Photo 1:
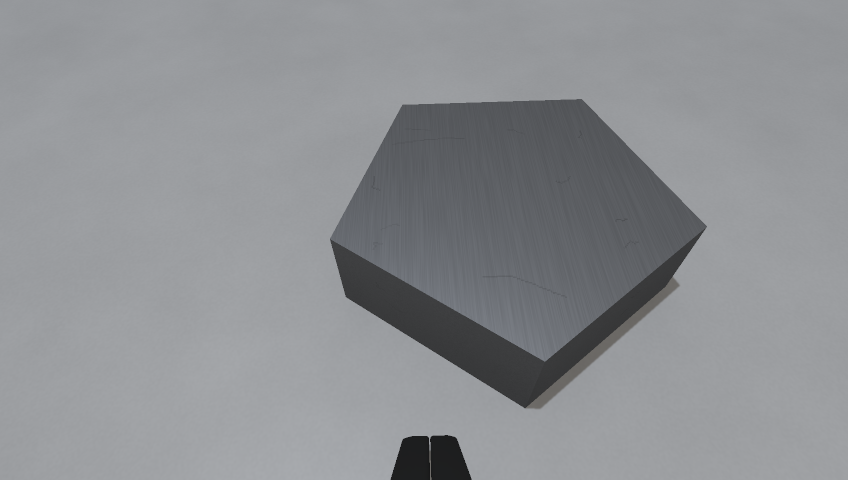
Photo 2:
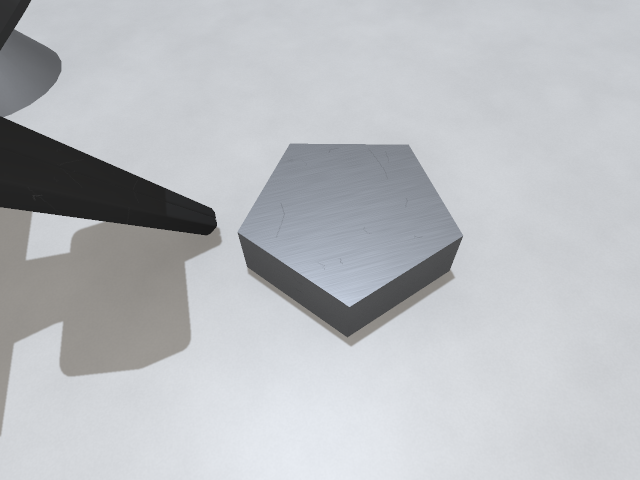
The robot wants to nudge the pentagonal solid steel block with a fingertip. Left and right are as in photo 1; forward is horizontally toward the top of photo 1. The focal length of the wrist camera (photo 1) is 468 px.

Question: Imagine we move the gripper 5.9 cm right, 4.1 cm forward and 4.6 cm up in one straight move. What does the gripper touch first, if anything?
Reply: The pentagonal solid steel block

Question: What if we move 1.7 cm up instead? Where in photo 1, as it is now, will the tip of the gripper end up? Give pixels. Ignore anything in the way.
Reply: [429, 419]
